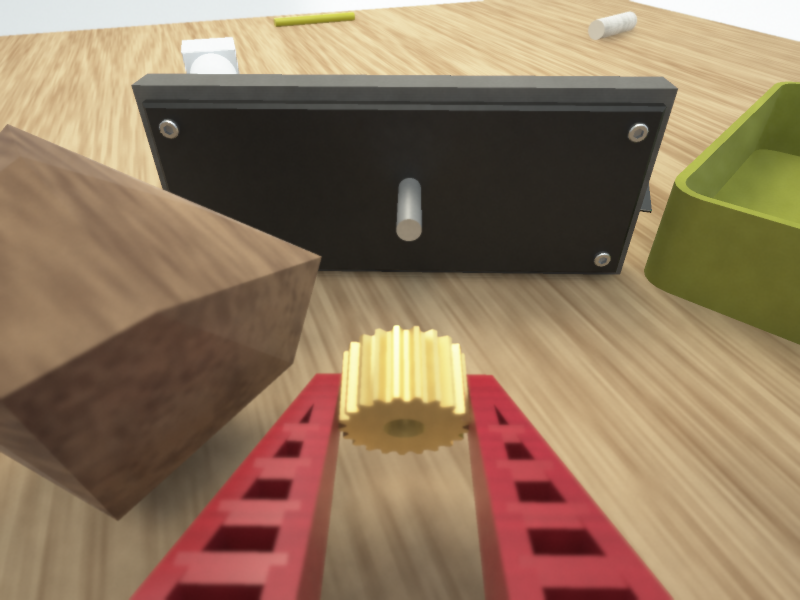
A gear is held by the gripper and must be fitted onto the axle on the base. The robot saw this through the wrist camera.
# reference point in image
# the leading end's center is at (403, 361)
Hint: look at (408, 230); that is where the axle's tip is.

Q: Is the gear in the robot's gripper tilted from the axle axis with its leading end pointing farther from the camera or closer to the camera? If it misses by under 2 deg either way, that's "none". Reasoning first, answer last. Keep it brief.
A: If it were straight, the gear would be seen about 45° from end-on
It's seen about 58° from end-on
Its rear end leans 58 - 45 = 13° farther from the camera, so its leading end points closer to the camera
Final answer: closer
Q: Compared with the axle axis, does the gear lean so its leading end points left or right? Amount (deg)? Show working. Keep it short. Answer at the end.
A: Leading end at (403, 361)
10 mm back along its center line: (404, 418)
If it were straight, that would be at (402, 409)
The difference has a component of 1.8 px right
At about 6.73 px/mm, that's 1.8 / 6.73 = 0.3 mm
Its rear end leans asin(0.3 / 10) = 2° that way, so its leading end points left
Final answer: left, 2 deg
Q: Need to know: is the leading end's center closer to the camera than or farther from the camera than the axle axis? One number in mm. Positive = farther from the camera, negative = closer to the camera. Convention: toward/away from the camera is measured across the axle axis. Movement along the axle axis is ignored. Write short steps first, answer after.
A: Leading end at (403, 361), axle at (408, 230)
Gap along the axis ≈ 39.9 mm
Pushed straight on, it lands at (406, 233)
Its miss has a component of 2.9 px farther from the camera
Scale that way ≈ 3.93 px/mm
Offset = 2.9 / 3.93 = 0.7 mm
Final answer: +0.7
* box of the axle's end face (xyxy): [396, 219, 421, 240]
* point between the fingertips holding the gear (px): (404, 387)
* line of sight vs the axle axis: 31 deg
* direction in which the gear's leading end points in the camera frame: [0.00, -0.78, 0.62]
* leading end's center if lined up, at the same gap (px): (406, 358)
